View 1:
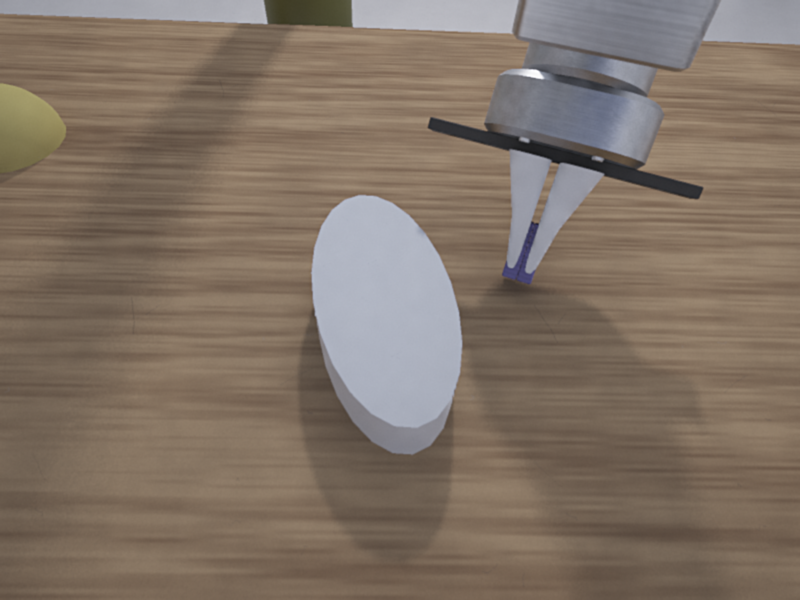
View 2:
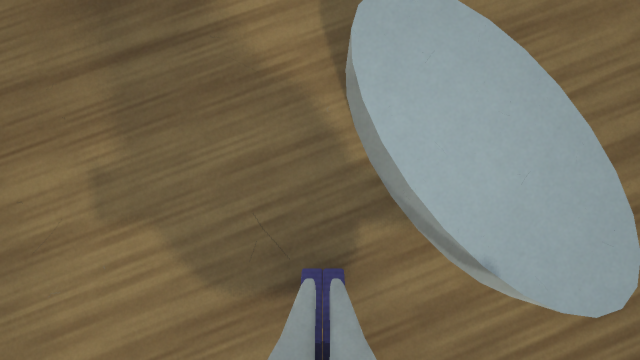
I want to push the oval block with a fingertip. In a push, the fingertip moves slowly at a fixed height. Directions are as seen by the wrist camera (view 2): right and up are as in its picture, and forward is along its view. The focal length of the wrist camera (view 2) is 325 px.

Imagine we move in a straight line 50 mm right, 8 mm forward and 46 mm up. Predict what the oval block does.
It slides along with almost no turn.
